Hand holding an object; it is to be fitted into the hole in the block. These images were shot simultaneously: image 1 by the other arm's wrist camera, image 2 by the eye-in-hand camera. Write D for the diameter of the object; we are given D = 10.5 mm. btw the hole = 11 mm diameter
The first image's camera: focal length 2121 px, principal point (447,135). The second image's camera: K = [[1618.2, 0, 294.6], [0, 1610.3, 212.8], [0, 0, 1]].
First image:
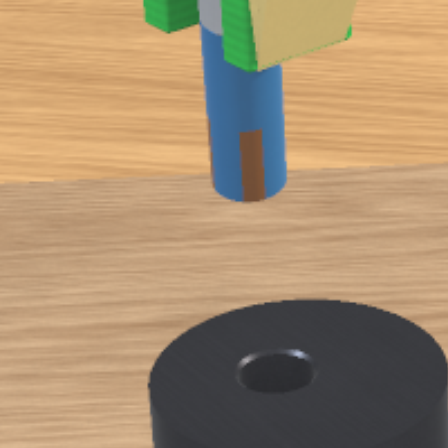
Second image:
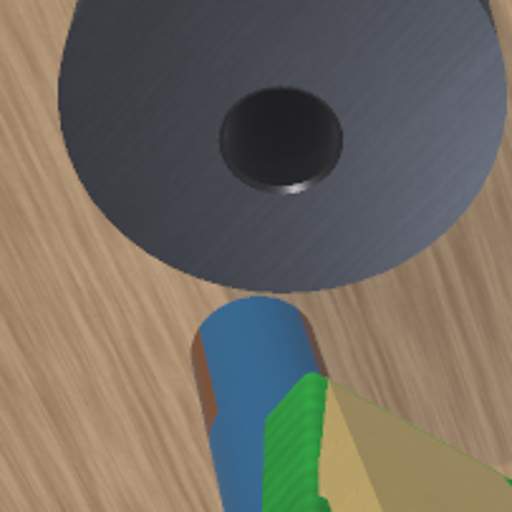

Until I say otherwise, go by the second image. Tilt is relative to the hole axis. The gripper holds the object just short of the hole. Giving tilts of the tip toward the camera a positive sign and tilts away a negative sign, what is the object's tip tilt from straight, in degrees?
-3.8°
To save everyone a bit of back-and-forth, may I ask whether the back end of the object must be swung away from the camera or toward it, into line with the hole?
Away
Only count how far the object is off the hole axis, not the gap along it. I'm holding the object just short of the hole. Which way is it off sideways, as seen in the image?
Left.
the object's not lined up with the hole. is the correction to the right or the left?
to the right
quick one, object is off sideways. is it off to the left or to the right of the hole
to the left
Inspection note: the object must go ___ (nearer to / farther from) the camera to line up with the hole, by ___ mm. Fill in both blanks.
Nearer to, 3.4 mm
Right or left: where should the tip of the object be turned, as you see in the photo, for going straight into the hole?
right
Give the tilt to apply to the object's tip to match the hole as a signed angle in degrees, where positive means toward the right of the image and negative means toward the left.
+9.9°
